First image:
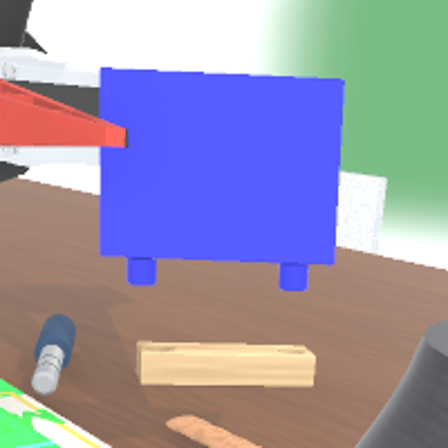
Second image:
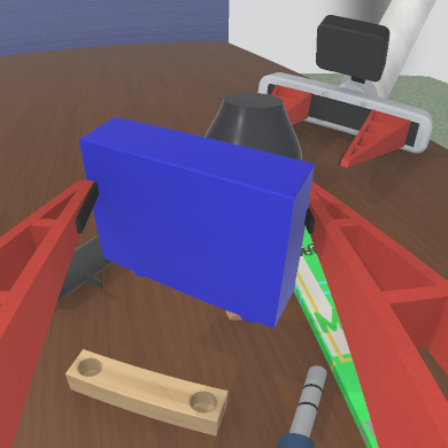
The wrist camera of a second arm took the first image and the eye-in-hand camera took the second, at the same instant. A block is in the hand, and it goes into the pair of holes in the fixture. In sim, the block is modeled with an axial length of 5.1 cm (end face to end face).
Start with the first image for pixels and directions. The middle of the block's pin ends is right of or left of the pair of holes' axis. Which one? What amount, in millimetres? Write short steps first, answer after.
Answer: Lower end at (217, 287), pair of holes at (226, 348)
Gap along the axis ≈ 22.4 mm
Pushed straight in, it lands at (212, 371)
Its miss has a component of 13.0 px left
Scale that way ≈ 3.56 px/mm
Offset = 13.0 / 3.56 = 3.7 mm
=> 3.7 mm left

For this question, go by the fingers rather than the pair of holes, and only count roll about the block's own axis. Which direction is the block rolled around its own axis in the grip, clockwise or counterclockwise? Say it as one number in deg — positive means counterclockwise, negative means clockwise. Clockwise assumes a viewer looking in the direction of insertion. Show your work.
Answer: Across its lower end, its midline runs from (127, 284) to (307, 291)
Square in the fingers, that would run from (135, 287) to (292, 288)
So it's rolled about 30° clockwise
=> -30

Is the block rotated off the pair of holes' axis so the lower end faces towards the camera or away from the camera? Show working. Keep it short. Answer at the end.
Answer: If it were straight, the block would be seen about 80° from end-on
It's seen about 87° from end-on
Its top leans 87 - 80 = 7° away from the camera, so its lower end points towards the camera
=> Towards

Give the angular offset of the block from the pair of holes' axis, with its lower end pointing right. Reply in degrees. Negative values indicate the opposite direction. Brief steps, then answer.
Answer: Lower end at (217, 287)
50 mm back along its center line: (222, 81)
If it were straight, that would be at (230, 79)
The difference has a component of 8.2 px left
At about 4.13 px/mm, that's 8.2 / 4.13 = 2.0 mm
Its top leans asin(2.0 / 50) = 2° that way, so its lower end points right
=> 2

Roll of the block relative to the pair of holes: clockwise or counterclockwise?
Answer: Clockwise

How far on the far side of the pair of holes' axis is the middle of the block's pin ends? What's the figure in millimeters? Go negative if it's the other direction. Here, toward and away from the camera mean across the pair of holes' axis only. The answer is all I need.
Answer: -25.6

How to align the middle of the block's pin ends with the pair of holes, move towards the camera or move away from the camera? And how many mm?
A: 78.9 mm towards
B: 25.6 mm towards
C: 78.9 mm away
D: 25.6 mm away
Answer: D
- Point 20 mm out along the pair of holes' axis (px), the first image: (231, 280)
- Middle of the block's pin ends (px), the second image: (194, 291)
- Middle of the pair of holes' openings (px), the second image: (143, 383)
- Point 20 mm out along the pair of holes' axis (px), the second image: (137, 343)
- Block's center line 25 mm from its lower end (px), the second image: (191, 231)
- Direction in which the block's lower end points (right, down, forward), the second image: [0.03, 0.85, 0.53]
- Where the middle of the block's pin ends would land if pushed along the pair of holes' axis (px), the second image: (194, 338)
